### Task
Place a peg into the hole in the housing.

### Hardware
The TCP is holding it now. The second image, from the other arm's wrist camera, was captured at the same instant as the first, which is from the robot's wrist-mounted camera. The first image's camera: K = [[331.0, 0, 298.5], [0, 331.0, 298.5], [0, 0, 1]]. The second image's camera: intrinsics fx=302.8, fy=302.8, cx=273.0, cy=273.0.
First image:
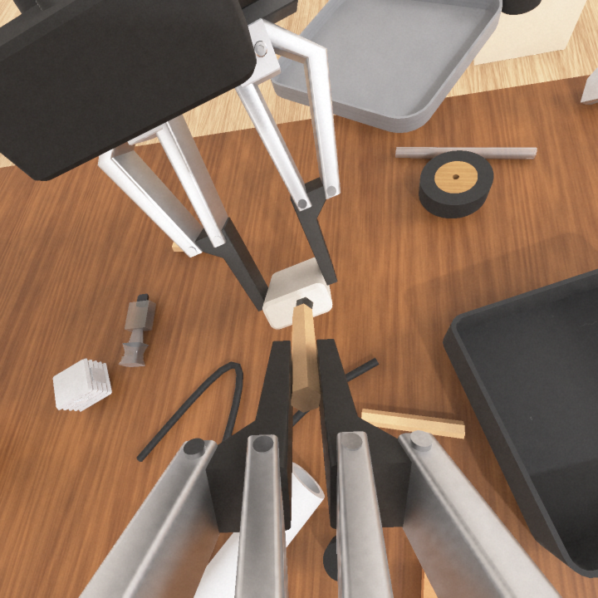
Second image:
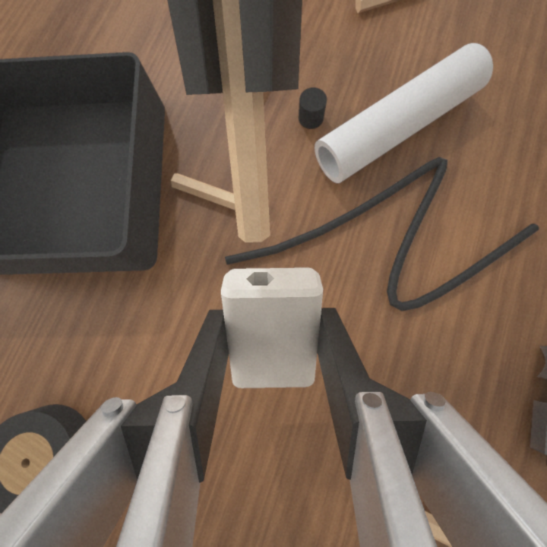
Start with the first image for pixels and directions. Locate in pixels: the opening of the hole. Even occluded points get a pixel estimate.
x=304, y=305

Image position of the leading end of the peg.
x=302, y=313

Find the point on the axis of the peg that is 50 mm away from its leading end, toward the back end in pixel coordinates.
x=304, y=378

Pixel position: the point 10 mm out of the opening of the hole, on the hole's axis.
x=304, y=313

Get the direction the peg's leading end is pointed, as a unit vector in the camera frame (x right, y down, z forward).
[-0.01, -0.40, 0.92]

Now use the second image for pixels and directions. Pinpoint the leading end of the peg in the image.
x=254, y=236

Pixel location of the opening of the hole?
x=260, y=278

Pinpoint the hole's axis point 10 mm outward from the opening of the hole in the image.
x=259, y=254

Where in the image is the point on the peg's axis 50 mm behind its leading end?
x=238, y=39

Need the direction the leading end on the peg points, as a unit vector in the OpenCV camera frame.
[0.04, 0.85, 0.52]

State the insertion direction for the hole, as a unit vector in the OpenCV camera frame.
[0.01, 0.84, 0.54]

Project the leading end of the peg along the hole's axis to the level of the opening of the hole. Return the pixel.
x=256, y=286

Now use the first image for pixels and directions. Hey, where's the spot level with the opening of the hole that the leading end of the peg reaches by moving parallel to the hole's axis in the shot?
x=302, y=297

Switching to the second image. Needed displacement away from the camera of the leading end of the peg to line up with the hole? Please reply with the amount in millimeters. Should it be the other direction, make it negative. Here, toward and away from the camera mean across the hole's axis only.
+4.9

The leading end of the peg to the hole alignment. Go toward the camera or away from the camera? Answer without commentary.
Away

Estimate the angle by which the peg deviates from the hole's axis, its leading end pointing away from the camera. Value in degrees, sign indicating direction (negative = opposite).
-1

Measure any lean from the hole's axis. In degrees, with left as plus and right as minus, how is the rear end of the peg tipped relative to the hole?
+2°

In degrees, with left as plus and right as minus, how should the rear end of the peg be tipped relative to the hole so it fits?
-2°

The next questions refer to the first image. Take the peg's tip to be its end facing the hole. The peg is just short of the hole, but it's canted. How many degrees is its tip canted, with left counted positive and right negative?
+2°
